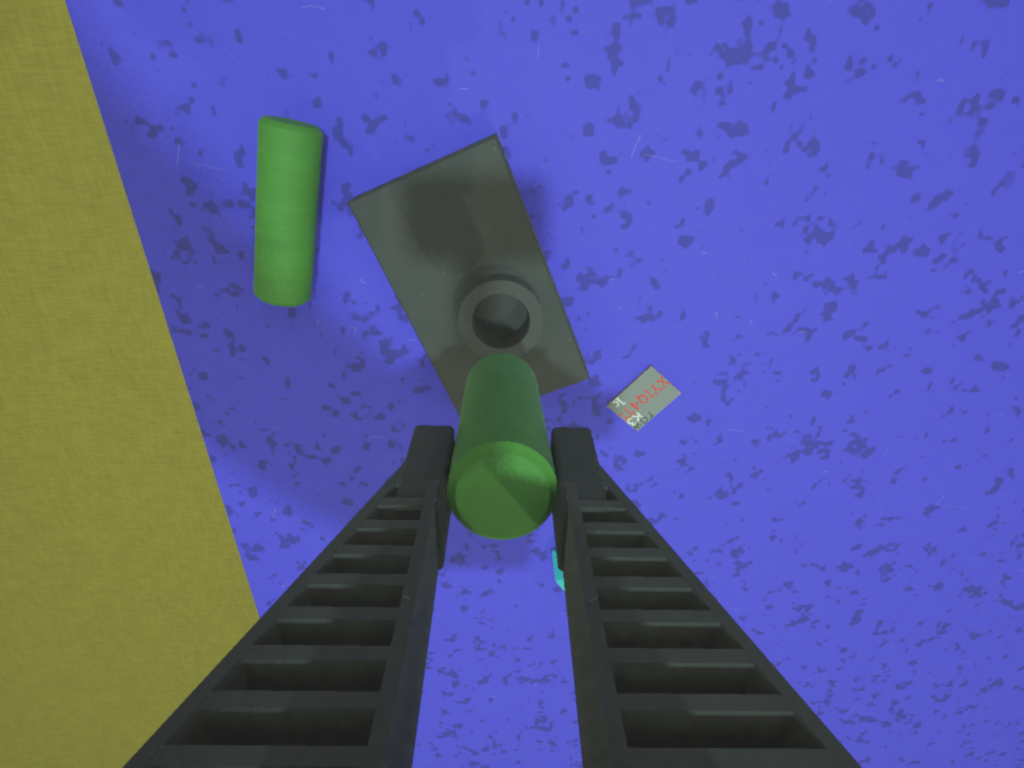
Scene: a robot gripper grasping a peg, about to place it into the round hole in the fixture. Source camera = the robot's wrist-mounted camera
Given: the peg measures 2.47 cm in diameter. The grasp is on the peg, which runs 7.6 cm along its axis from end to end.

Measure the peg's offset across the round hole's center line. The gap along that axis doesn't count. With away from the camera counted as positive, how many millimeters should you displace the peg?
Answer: -1.2 mm

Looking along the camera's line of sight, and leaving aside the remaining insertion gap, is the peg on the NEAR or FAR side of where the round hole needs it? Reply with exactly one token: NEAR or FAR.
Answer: FAR

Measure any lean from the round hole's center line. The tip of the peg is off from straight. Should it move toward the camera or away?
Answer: toward

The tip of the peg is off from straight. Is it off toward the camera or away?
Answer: away

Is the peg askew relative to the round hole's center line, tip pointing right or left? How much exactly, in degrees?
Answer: 0.4° left
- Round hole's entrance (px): (500, 321)
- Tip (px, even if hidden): (501, 385)
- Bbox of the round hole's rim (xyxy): [471, 293, 530, 348]
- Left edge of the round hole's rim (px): (471, 321)
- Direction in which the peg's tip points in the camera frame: [-0.02, -0.31, 0.95]
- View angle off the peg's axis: 18.5°
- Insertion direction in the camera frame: [-0.01, -0.45, 0.89]
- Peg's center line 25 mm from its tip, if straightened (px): (501, 422)
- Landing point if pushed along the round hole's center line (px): (502, 324)
